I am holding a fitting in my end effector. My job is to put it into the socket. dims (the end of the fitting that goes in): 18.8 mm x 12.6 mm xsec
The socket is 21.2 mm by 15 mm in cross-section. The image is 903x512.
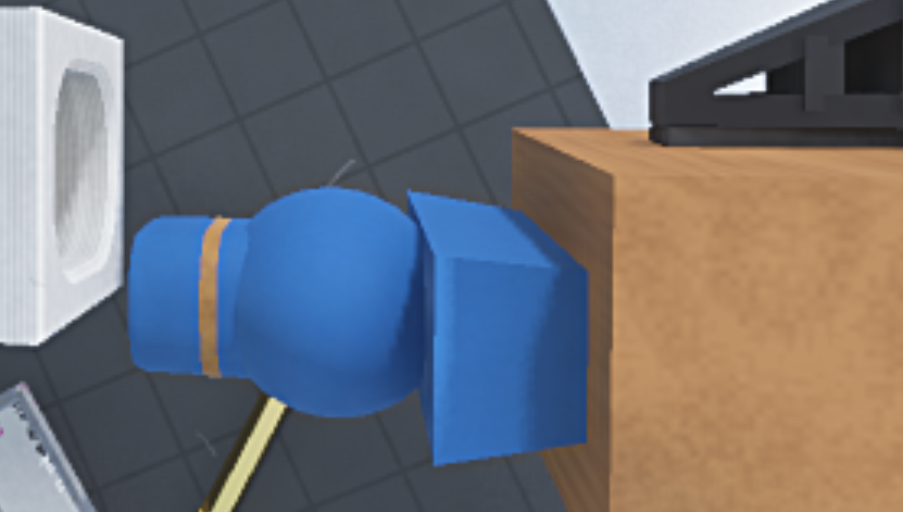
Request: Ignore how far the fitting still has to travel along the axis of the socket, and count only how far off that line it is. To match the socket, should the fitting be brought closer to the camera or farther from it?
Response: Closer
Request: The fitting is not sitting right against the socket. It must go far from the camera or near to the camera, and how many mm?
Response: Near to the camera, by 20.7 mm.
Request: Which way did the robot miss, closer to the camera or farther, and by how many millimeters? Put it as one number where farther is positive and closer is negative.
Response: +20.7 mm
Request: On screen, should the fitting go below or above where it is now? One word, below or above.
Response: above
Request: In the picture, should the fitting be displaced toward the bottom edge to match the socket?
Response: No
